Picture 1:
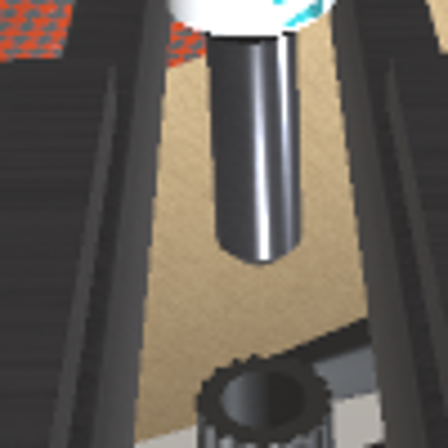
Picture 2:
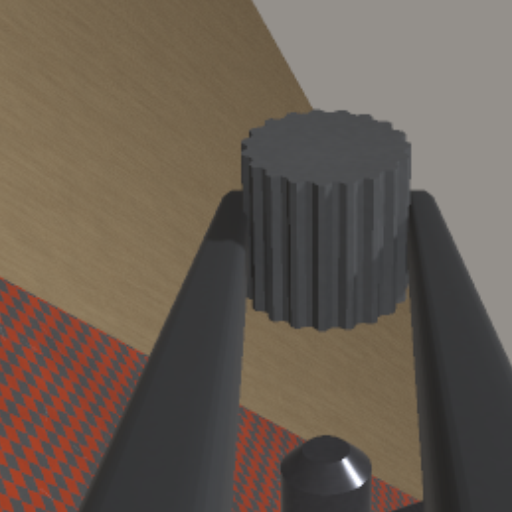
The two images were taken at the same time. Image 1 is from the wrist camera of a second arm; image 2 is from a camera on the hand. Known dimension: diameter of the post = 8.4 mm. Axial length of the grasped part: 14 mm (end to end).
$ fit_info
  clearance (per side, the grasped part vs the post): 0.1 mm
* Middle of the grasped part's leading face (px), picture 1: (264, 398)
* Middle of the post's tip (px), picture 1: (259, 253)
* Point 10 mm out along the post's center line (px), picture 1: (262, 339)
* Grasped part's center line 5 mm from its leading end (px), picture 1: (266, 438)
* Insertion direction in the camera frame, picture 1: [-0.04, -0.94, -0.34]
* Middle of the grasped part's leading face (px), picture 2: (326, 287)
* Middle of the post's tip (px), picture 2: (326, 449)
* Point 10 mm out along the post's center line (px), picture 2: (326, 357)
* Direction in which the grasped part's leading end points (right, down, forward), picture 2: [0.00, 0.87, 0.49]
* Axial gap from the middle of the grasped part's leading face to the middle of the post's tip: 17.2 mm
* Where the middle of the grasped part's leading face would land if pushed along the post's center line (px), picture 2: (326, 449)
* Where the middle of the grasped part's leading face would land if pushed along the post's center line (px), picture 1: (259, 253)
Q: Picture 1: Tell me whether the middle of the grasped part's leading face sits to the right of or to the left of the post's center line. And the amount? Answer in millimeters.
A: 0.0 mm
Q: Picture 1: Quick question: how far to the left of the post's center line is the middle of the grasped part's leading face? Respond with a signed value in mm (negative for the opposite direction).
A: 0.0
